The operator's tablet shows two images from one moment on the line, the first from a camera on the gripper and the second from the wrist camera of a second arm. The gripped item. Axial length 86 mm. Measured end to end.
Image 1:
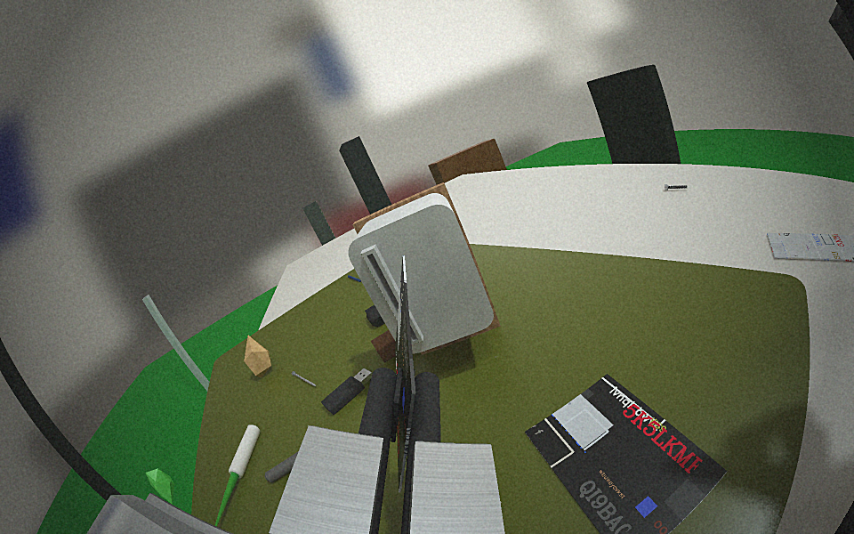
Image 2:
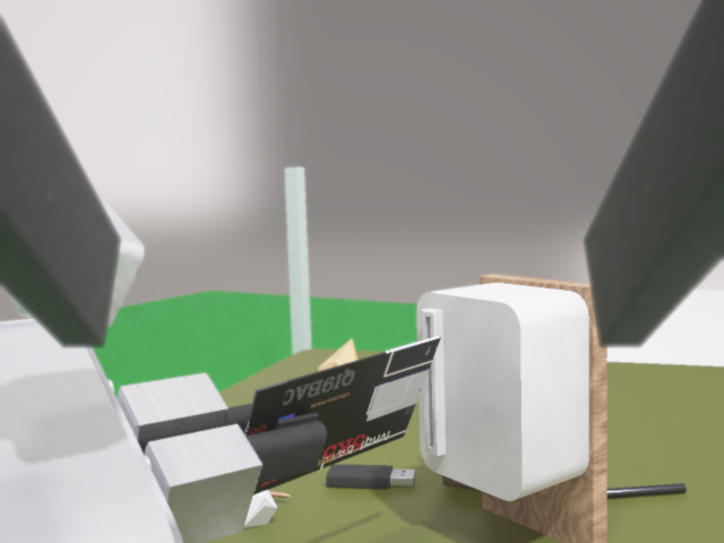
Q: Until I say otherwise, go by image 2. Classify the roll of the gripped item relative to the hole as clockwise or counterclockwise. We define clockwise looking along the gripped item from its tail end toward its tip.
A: Clockwise

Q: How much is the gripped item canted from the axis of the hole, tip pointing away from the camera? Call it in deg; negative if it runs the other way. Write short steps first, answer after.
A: Tip at (421, 388)
50 mm back along its center line: (324, 421)
If it were straight, that would be at (319, 412)
The difference has a component of 2.7 px toward the camera
At about 1.42 px/mm, that's 2.7 / 1.42 = 1.9 mm
Its tail end leans asin(1.9 / 50) = 2° that way, so its tip points away from the camera
So: 2

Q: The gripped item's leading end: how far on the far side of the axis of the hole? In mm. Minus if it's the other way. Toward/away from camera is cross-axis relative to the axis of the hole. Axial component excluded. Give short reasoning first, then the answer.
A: Image 2: tip at (421, 388), hole at (429, 383)
Image 1: tip at (399, 304), hole at (393, 300)
Let g be the gap along the axis, d the offset away from image 2's camera, and s the offset downward in image 2
s ≈ 1.3 mm
In image 2 it looks 3.6 mm out along the axis: 0.77 g + 0.64 d = 3.6
In image 1 it looks 3.3 mm across the axis (right is positive): -0.59 d + 0.8 s = 3.3
Solving: g = 7.9 mm, d = -3.8 mm
So: -3.8

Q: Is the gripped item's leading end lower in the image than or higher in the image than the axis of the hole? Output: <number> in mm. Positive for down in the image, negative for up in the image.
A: 1.3

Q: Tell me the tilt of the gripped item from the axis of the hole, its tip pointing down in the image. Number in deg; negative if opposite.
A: -4

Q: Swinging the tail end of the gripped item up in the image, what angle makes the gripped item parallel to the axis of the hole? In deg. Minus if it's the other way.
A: 4
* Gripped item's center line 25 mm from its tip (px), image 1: (400, 333)
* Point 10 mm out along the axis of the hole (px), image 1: (392, 309)
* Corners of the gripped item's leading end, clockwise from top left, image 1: (402, 257), (404, 257), (397, 344), (395, 344)
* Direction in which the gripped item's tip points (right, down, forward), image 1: [-0.07, -0.39, 0.92]
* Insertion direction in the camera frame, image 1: [0.01, -0.37, 0.93]
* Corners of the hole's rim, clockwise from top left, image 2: (425, 316), (430, 317), (433, 449), (428, 447)
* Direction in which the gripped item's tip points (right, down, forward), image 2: [0.76, -0.15, 0.63]
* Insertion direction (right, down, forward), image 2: [0.80, -0.09, 0.59]
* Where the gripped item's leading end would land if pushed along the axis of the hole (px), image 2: (435, 384)
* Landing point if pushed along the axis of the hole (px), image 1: (400, 297)

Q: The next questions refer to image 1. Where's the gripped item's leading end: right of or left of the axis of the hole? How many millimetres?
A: 3.3 mm right

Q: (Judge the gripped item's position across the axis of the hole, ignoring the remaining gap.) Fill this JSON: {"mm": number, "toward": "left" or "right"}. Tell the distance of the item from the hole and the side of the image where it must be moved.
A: {"mm": 3.3, "toward": "left"}
